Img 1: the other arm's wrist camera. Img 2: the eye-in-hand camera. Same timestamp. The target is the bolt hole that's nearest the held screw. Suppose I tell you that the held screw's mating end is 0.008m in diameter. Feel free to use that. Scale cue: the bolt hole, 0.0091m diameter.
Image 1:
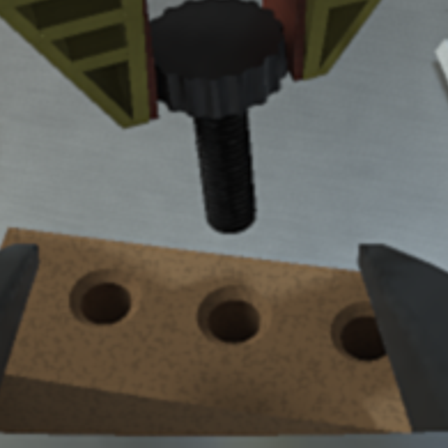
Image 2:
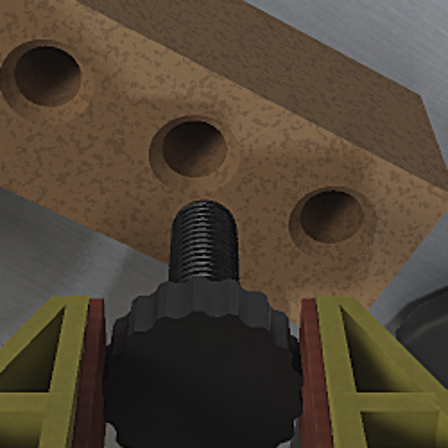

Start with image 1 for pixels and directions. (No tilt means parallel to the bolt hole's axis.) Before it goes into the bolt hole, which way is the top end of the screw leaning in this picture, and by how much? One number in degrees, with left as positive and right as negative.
2°

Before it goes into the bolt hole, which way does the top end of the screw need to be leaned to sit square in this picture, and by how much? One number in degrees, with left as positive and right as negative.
-2°

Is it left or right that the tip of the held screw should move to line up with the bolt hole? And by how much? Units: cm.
Left, 0.06 cm

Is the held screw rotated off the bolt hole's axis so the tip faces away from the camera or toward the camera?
Toward

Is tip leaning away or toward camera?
toward

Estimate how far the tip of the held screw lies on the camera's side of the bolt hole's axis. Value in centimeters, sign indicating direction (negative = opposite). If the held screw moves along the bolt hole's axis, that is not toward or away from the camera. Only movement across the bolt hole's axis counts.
-0.31
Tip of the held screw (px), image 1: x=231, y=217
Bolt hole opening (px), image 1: x=234, y=315
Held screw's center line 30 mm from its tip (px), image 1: x=214, y=61
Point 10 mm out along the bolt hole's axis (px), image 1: x=231, y=281
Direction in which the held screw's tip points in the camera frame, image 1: [0.10, 0.71, 0.70]
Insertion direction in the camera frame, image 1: [0.07, 0.65, 0.76]
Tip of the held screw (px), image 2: x=204, y=227
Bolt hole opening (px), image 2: x=194, y=155
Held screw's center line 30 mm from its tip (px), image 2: x=202, y=372
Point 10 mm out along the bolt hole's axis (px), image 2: x=193, y=193
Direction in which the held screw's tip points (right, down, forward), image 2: [0.01, -0.40, 0.92]
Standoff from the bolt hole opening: 2.24 cm
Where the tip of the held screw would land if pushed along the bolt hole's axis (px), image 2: x=204, y=137
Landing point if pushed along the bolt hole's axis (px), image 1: x=236, y=300

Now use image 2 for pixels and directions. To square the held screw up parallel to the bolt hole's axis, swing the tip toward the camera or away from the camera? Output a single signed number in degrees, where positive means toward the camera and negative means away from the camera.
+6

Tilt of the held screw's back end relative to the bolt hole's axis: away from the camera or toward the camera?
Toward

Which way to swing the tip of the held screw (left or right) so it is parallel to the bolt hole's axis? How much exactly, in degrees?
0 degrees
